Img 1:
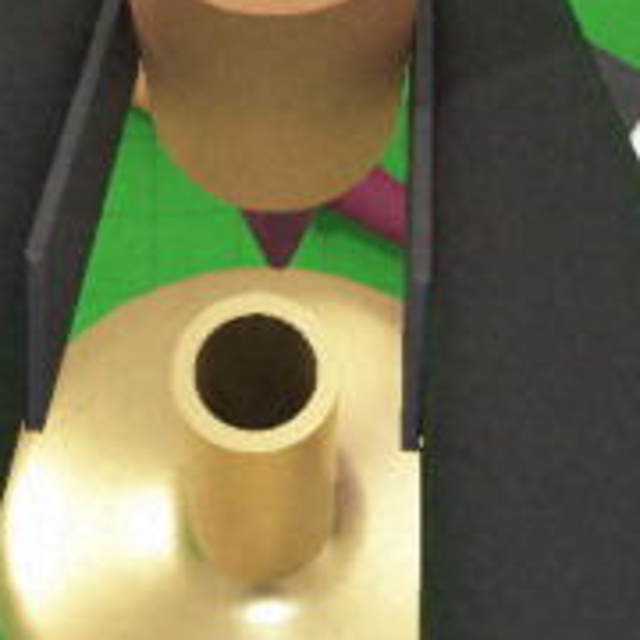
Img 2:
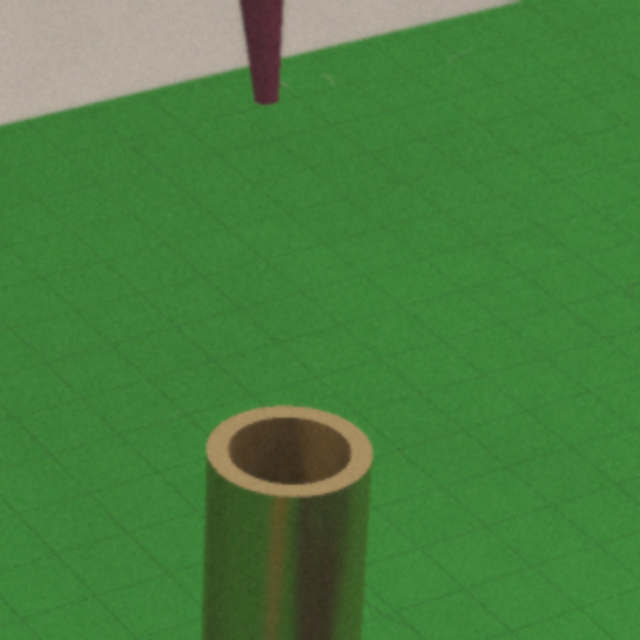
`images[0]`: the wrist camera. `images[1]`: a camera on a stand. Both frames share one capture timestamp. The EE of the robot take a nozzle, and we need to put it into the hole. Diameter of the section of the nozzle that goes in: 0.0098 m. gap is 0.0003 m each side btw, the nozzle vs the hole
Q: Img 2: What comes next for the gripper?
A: Swing the nozzle's upper end 4.9 deg to the right and 7.6 deg toward the viewer, pivoting on its tip. Move the nozzle 3.1 mm to the right and 1.0 mm toward the viewer. Then guide it straight in.
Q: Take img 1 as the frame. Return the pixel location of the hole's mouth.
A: (256, 372)
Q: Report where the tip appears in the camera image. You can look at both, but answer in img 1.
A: (278, 256)
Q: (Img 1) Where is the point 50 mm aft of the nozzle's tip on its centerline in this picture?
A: (275, 49)
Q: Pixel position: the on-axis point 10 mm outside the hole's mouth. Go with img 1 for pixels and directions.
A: (254, 331)
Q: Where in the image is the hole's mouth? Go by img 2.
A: (289, 450)
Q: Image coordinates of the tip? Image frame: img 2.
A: (266, 100)
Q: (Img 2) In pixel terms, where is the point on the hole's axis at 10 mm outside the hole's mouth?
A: (294, 348)
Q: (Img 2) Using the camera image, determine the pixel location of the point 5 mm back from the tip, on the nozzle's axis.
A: (263, 40)
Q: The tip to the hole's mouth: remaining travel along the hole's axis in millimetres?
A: 32.2 mm
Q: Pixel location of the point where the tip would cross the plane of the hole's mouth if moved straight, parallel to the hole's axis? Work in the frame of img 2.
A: (253, 442)
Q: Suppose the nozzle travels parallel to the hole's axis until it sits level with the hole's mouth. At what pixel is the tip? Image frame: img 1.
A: (281, 399)
